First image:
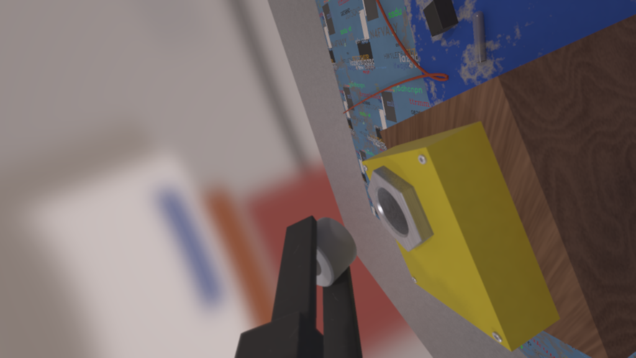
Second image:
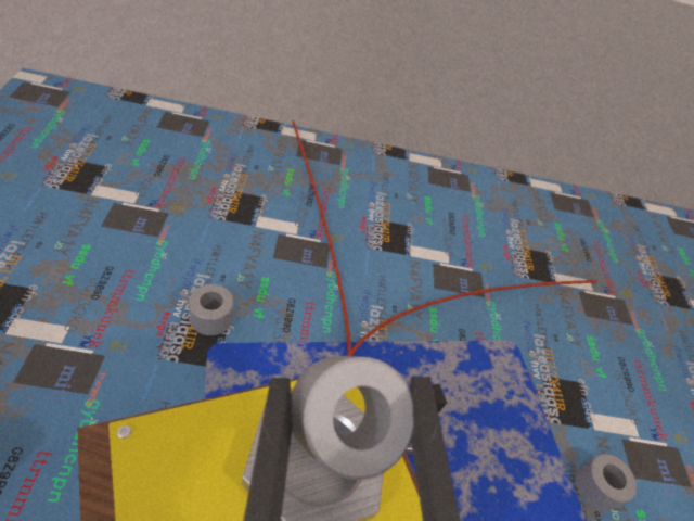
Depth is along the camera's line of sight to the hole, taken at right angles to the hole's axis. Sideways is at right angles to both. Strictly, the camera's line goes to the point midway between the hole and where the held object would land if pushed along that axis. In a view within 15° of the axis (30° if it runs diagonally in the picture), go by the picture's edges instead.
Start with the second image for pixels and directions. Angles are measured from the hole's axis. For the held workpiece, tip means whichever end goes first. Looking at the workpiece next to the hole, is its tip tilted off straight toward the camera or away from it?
Its tip is tilted off away from the camera.
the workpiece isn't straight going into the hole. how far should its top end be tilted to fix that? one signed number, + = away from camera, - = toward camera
+26.1°
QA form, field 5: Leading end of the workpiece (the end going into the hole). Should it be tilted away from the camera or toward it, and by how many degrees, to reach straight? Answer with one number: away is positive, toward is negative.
-26.1°
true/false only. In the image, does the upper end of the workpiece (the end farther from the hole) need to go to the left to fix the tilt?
true
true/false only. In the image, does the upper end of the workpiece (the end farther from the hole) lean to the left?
false
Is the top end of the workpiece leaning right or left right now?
Right
